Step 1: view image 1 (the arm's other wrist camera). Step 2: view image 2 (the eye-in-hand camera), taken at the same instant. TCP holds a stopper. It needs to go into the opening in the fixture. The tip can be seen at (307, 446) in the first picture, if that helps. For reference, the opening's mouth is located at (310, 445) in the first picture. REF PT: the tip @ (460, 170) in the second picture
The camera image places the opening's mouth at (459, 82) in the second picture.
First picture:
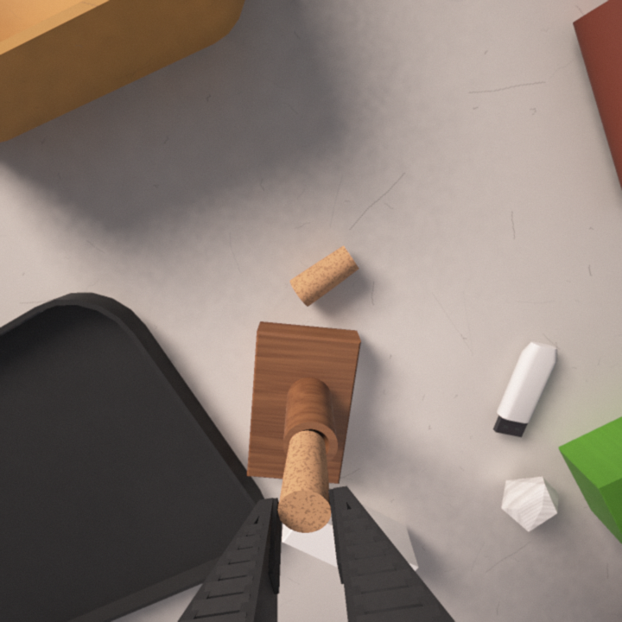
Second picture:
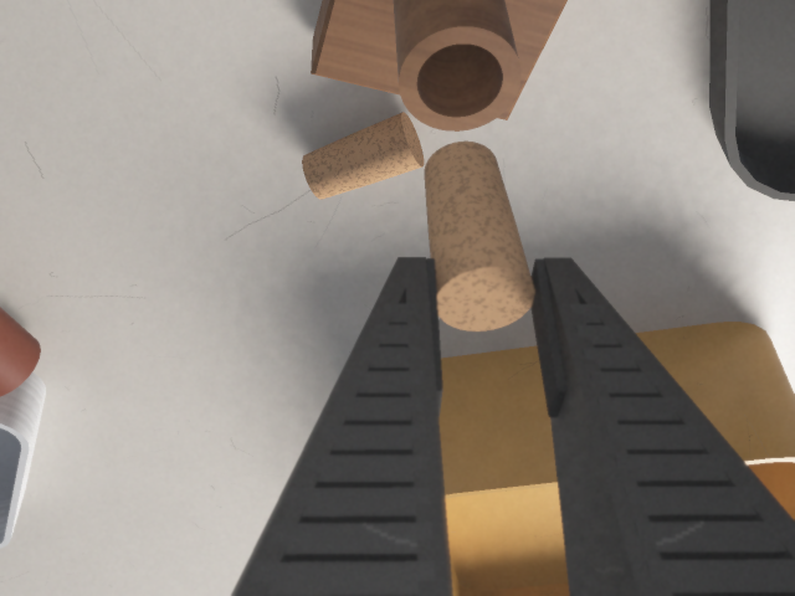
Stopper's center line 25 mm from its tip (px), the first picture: (304, 503)
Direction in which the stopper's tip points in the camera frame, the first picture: [0.04, -0.30, 0.95]
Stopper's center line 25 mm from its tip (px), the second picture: (482, 284)
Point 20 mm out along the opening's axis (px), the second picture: (471, 160)
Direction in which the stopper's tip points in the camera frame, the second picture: [-0.07, -0.77, 0.64]
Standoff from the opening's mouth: 12.1 mm
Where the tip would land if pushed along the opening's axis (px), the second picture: (454, 124)
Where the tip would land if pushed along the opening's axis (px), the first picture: (306, 425)
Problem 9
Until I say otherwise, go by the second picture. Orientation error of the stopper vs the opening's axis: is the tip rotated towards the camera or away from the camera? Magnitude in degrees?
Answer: Towards, 1 degree
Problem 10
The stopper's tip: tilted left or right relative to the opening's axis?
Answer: Left
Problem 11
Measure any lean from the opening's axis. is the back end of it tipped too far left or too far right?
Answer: right
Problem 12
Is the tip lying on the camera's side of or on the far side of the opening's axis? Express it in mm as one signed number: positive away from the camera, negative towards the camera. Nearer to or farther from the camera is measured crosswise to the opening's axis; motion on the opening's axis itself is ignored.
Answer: +8.5
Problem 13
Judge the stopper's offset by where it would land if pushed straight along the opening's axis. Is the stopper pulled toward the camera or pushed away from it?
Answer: pushed
